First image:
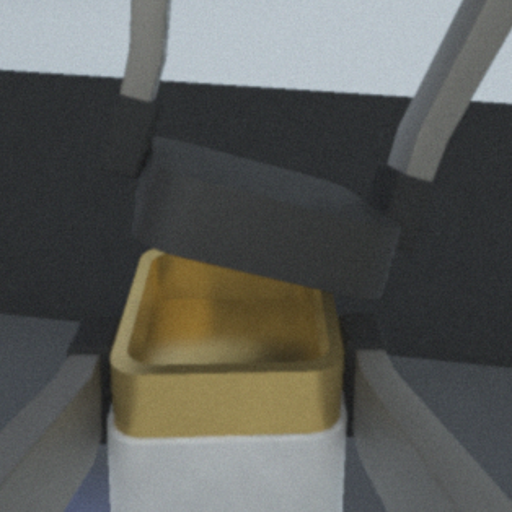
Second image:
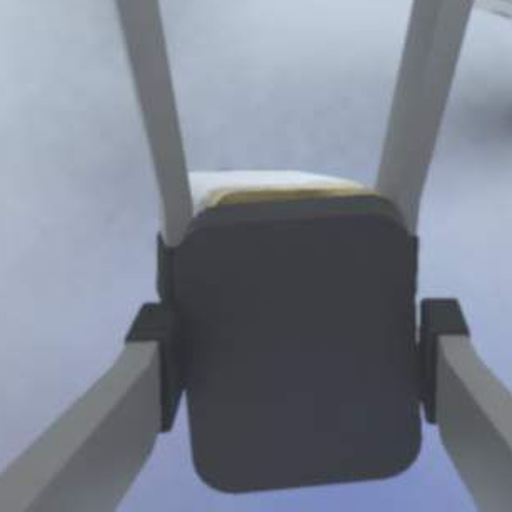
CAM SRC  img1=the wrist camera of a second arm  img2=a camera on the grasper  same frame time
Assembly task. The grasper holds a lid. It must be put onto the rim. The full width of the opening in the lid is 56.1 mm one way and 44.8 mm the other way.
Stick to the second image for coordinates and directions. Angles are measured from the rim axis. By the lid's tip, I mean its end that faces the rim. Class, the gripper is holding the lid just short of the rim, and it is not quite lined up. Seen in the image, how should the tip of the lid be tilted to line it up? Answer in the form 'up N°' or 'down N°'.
down 13°
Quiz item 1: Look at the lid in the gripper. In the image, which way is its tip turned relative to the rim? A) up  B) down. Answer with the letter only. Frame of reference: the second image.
A
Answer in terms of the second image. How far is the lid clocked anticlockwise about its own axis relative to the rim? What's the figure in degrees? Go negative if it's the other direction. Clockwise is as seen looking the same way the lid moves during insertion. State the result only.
6
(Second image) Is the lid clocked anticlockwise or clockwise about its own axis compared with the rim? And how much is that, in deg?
Anticlockwise, 6 degrees
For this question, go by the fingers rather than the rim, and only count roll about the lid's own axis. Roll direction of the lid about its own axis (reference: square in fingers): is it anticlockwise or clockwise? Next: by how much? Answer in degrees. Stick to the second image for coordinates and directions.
Anticlockwise, 4 degrees
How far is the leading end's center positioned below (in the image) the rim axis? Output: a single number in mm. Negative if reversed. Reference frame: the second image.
2.2
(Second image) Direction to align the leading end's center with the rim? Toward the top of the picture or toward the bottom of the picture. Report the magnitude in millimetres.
Up, 2.2 mm
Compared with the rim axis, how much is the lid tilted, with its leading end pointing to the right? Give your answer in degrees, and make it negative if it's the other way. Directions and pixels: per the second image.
16
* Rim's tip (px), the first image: [232, 300]
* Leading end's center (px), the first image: [247, 240]
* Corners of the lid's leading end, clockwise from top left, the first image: [135, 188], [324, 236], [392, 307], [131, 246]
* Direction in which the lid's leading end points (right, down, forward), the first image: [-0.28, 0.96, 0.02]
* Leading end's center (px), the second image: [303, 327]
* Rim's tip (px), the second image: [302, 305]
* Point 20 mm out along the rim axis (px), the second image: [325, 322]
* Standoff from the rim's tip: 13.1 mm
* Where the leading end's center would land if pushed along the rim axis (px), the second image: [289, 315]
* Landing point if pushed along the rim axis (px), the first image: [246, 295]
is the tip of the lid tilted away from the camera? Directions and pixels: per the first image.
no
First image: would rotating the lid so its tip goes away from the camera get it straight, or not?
yes
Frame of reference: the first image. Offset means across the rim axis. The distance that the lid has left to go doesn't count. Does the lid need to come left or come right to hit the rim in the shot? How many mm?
Left, 3.1 mm
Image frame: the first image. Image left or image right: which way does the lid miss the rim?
Image right
